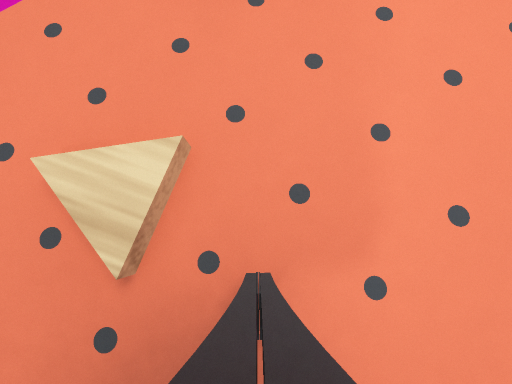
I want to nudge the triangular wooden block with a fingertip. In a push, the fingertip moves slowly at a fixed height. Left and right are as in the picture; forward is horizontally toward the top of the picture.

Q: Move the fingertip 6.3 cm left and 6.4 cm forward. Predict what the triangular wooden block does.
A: It slides, and turns counterclockwise by about 35° (seen from above).
